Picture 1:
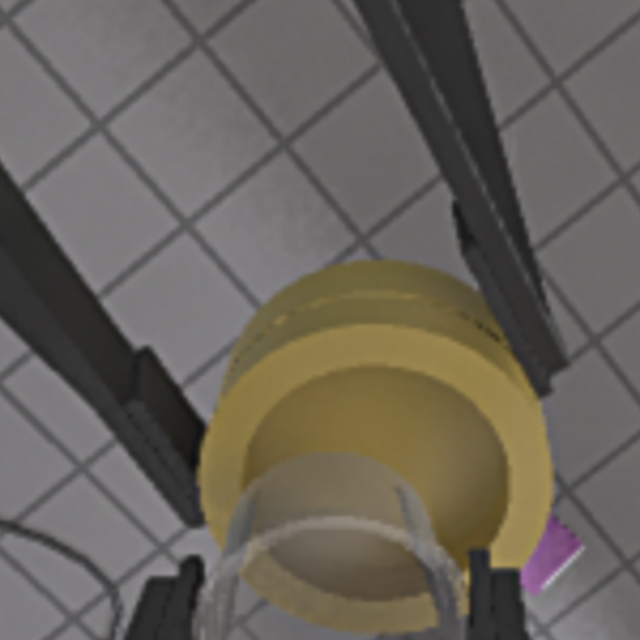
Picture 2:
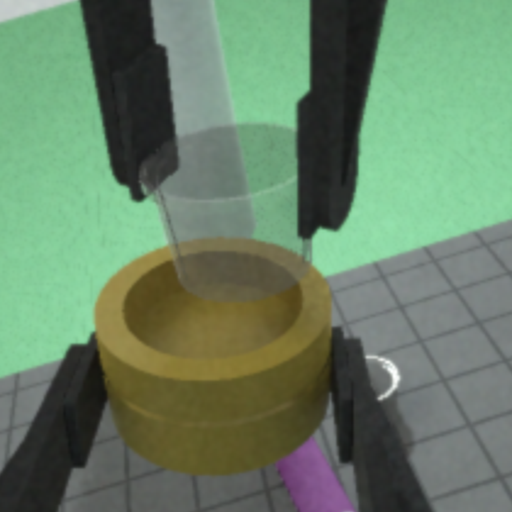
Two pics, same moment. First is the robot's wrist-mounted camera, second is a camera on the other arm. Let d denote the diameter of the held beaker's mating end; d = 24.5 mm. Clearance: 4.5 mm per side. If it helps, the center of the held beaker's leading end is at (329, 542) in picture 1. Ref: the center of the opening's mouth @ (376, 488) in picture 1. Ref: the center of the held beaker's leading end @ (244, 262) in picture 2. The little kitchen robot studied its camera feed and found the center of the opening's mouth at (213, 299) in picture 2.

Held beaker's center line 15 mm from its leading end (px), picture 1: (333, 610)
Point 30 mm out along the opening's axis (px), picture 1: (368, 626)
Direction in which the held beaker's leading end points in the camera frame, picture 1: [-0.09, -0.43, 0.90]
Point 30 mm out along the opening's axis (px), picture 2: (201, 154)
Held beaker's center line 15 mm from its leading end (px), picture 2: (233, 189)
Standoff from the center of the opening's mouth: 8.0 mm
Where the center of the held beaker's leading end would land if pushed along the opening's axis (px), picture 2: (246, 298)
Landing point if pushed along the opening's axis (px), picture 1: (332, 509)
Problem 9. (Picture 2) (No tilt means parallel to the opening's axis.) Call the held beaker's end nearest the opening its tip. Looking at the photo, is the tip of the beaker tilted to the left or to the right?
To the right.
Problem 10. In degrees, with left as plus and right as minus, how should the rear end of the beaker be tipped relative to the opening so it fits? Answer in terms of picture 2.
-5°
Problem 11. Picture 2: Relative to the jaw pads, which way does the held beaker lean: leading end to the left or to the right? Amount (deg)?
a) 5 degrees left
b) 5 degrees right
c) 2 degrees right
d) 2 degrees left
b
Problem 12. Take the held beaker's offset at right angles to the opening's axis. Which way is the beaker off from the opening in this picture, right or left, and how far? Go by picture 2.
Right, 6.3 mm
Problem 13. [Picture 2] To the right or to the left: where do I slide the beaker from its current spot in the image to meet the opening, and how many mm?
To the left, 6.3 mm
